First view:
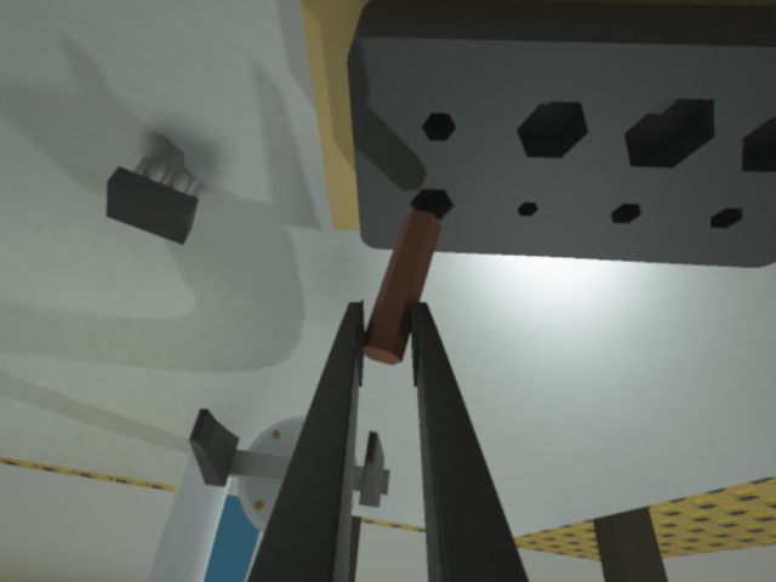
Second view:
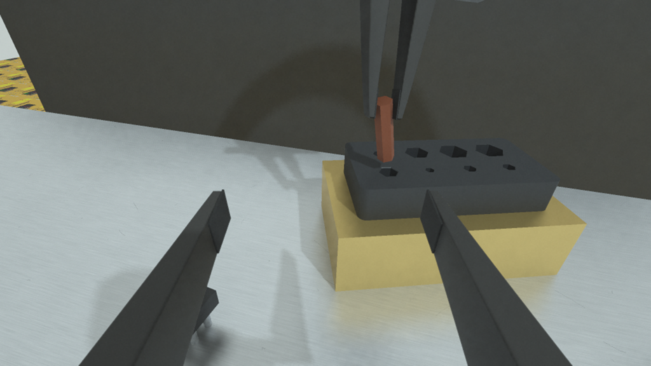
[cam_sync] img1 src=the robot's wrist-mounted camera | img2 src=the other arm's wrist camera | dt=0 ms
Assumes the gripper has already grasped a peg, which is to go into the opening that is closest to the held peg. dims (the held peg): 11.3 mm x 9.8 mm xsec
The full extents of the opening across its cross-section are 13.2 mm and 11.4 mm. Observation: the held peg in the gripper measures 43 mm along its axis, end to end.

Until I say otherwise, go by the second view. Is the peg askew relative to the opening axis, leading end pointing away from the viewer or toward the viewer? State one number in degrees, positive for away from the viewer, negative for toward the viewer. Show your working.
If it were straight, the peg would be seen about 63° from end-on
It's seen about 49° from end-on
Its back end leans 63 - 49 = 14° toward the viewer, so its leading end points away from the viewer
So: 14
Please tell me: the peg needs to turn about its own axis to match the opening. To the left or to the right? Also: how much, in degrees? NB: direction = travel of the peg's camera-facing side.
0 degrees
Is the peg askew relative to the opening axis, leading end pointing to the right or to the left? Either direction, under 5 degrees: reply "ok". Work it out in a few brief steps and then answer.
Leading end at (385, 157)
30 mm back along its center line: (383, 119)
If it were straight, that would be at (391, 114)
The difference has a component of 7.0 px to the left
At about 1.66 px/mm, that's 7.0 / 1.66 = 4.2 mm
Its back end leans asin(4.2 / 30) = 8° that way, so its leading end points to the right
So: right
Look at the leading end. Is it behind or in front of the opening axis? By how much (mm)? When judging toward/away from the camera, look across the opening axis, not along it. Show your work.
The second view: leading end at (385, 157), opening at (388, 171)
The first view: leading end at (422, 222), opening at (431, 205)
Let g be the gap along the axis, d the offset away from the second view's camera, and s the offset to the right in the second view
s ≈ -3.2 mm
In the second view it looks 9.4 mm out along the axis: 0.87 g + 0.5 d = 9.4
In the first view it looks 4.9 mm out along the axis: 0.65 g - 0.71 d + 0.29 s = 4.9
Solving: g = 10.2 mm, d = 1.1 mm
So: 1.1 mm behind
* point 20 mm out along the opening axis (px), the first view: (430, 251)
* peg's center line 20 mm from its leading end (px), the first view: (404, 279)
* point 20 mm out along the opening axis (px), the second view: (392, 145)
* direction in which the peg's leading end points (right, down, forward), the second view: [0.17, 0.70, 0.69]
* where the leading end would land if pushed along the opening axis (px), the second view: (383, 170)
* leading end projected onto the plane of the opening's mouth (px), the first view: (423, 199)
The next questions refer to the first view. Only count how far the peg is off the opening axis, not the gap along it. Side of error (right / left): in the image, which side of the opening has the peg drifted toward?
Left
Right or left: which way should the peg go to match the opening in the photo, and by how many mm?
Right, 2.6 mm
